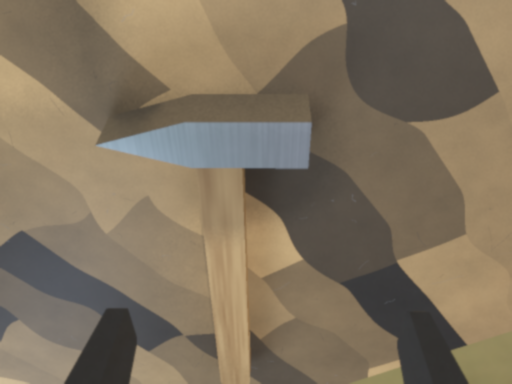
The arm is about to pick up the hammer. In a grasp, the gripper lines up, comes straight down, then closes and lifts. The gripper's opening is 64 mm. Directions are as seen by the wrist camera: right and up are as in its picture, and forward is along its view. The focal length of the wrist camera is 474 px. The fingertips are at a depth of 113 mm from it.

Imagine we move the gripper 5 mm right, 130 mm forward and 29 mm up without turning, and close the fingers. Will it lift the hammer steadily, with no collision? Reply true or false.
false

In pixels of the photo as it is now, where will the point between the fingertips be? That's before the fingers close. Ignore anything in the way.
[269, 197]

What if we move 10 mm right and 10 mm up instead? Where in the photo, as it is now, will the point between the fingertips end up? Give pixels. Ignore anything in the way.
[308, 282]

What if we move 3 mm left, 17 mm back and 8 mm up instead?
[253, 308]
